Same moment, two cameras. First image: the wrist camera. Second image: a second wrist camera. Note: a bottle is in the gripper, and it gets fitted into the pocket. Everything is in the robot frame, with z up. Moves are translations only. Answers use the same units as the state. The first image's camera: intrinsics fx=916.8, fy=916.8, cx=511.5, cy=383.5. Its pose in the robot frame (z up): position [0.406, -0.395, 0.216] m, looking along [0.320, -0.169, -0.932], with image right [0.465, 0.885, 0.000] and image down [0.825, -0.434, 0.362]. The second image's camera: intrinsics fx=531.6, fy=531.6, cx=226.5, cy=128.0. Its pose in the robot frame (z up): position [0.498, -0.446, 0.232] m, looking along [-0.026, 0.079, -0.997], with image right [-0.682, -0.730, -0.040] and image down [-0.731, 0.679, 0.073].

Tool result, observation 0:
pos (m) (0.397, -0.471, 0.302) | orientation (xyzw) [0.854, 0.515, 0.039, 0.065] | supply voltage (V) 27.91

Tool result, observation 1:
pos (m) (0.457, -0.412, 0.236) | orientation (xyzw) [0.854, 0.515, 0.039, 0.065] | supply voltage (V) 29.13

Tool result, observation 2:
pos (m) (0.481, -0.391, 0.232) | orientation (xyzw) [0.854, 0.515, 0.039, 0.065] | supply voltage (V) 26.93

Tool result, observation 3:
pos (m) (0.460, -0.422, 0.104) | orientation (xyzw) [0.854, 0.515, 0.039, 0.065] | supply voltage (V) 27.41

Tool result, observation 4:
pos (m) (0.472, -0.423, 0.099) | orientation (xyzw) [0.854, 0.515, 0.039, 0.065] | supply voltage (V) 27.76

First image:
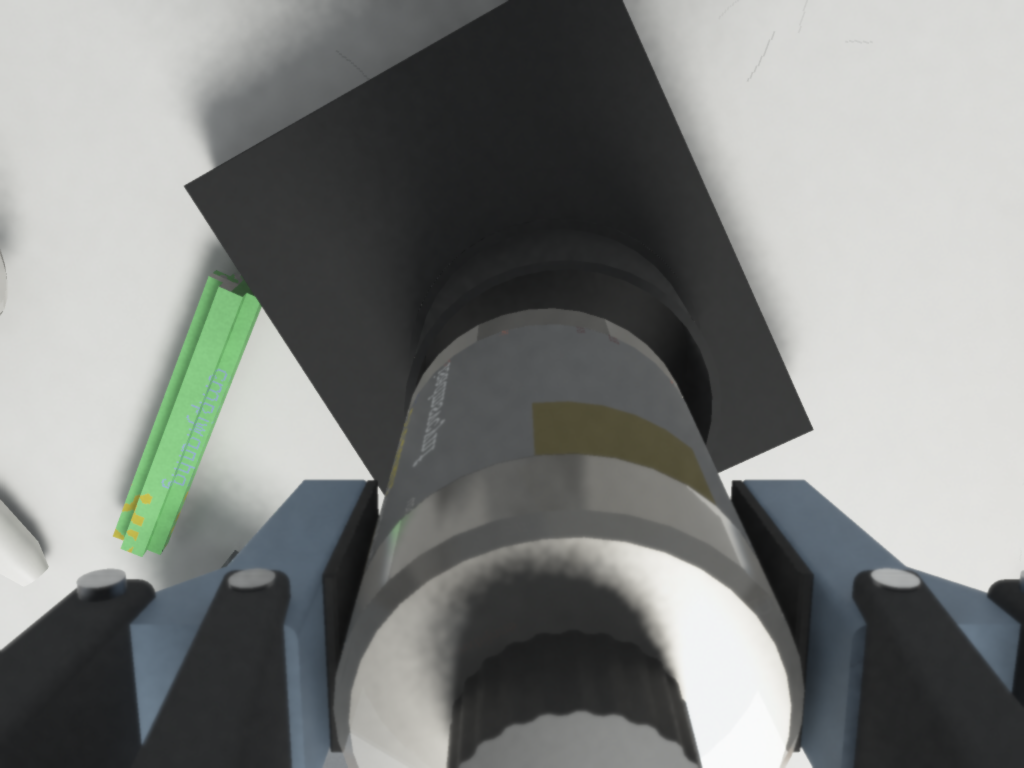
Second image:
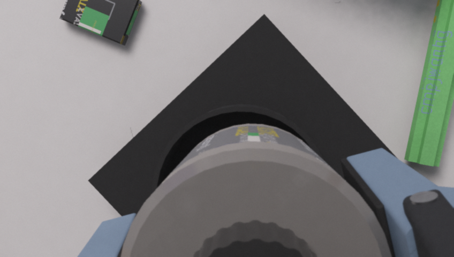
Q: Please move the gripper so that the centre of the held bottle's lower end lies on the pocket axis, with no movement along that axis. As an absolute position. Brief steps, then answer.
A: Now at (0.472, -0.423, 0.099)
Move by (0.002, 0.003, 0.000)
x: 0.472 + 0.002 = 0.474
y: -0.423 + 0.003 = -0.420
z: 0.099 + 0.000 = 0.099
Answer: (0.474, -0.420, 0.099)
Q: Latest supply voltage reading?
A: 27.76 V
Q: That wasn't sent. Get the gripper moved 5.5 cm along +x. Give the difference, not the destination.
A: (0.055, 0.000, 0.000)
